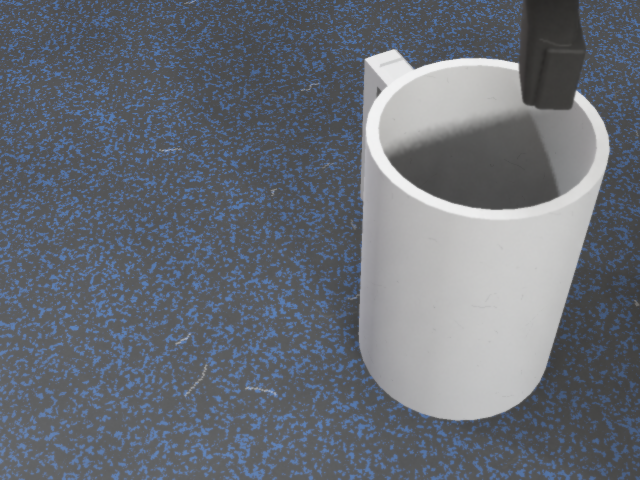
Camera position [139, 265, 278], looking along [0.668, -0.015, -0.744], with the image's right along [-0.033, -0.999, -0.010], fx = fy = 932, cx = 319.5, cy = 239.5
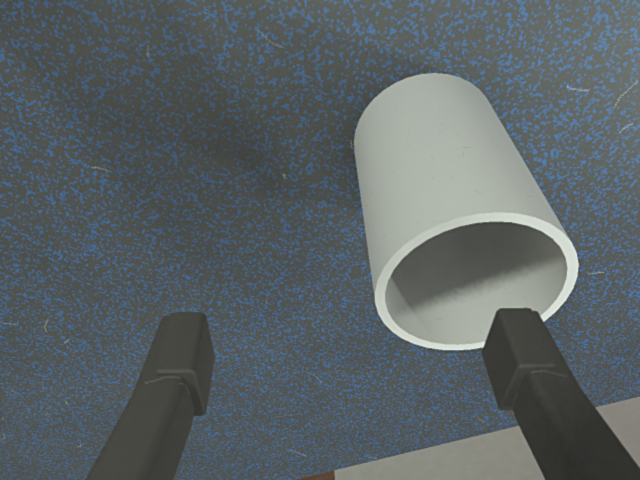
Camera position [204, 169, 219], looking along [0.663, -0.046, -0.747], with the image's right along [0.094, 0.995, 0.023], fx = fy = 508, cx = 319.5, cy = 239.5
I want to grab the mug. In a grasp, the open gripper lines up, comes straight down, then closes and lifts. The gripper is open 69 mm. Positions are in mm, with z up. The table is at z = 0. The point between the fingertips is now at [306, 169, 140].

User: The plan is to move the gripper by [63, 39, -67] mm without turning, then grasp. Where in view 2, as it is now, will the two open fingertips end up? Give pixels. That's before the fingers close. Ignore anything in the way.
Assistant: [357, 292] and [518, 290]

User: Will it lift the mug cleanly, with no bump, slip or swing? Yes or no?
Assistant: Yes

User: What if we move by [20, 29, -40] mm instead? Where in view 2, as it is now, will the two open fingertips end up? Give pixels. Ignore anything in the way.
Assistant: [329, 268] and [536, 265]

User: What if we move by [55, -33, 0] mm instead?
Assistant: [150, 449] and [363, 445]
